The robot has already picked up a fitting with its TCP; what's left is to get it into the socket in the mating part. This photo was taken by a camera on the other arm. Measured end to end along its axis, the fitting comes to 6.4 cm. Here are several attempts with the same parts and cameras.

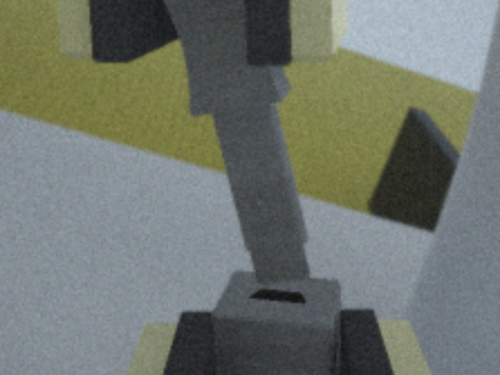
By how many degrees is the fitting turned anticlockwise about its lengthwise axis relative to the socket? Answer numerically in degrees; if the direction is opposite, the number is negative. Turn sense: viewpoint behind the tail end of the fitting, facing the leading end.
-1
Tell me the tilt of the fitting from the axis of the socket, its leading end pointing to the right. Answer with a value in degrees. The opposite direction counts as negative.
12
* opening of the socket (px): [278, 295]
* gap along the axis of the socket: 6 mm

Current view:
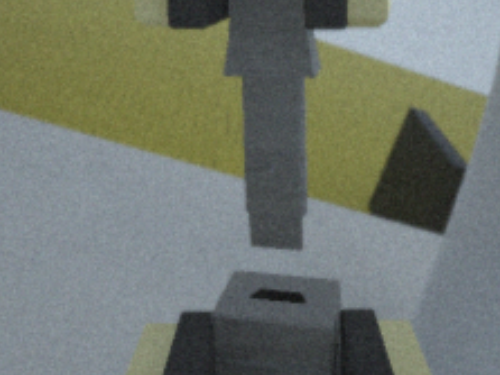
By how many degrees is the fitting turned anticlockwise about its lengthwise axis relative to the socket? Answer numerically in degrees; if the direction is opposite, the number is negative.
0
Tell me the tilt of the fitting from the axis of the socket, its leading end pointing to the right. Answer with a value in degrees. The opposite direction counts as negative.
0
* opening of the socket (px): [278, 295]
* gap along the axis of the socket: 9 mm

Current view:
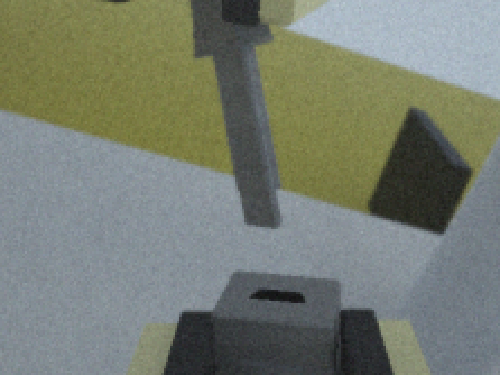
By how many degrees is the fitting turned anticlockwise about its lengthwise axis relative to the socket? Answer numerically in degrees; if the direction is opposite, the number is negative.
-39
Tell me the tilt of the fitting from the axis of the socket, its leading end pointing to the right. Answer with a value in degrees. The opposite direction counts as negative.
9
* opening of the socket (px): [278, 295]
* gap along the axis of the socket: 13 mm

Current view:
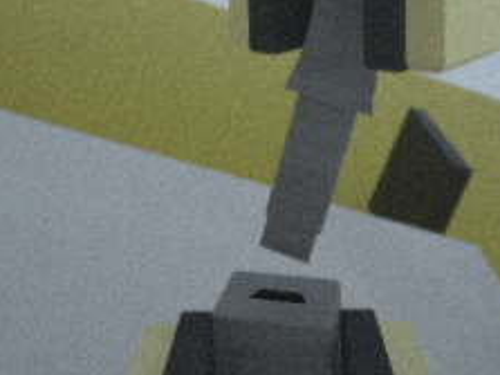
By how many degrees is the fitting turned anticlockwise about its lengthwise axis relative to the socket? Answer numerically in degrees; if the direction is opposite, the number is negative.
0
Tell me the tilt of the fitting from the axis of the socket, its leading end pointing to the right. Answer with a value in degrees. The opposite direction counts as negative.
-16
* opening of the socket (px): [278, 295]
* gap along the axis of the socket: 5 mm

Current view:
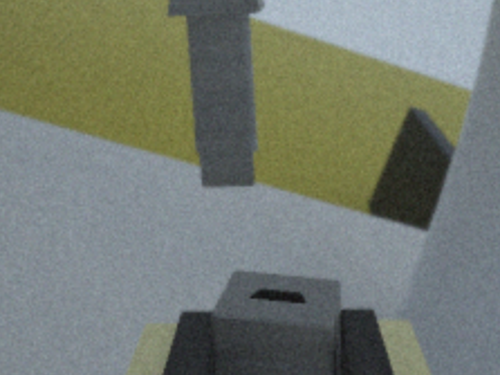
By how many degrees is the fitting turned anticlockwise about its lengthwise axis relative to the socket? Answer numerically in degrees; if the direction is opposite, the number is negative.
8
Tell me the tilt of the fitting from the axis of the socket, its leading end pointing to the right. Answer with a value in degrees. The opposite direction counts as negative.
2
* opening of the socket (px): [278, 295]
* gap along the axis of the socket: 19 mm

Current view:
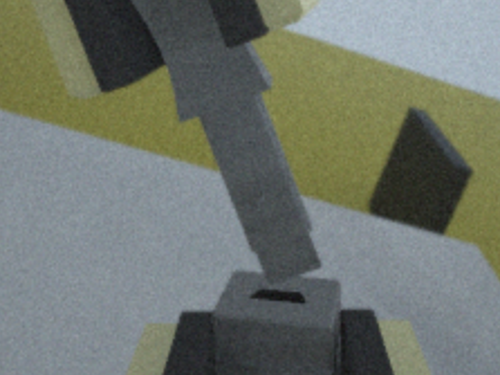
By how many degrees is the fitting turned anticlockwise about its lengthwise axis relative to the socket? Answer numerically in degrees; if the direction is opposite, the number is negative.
10
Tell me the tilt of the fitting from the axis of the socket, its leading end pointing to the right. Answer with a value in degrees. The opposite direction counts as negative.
20
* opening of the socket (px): [278, 295]
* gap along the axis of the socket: 7 mm
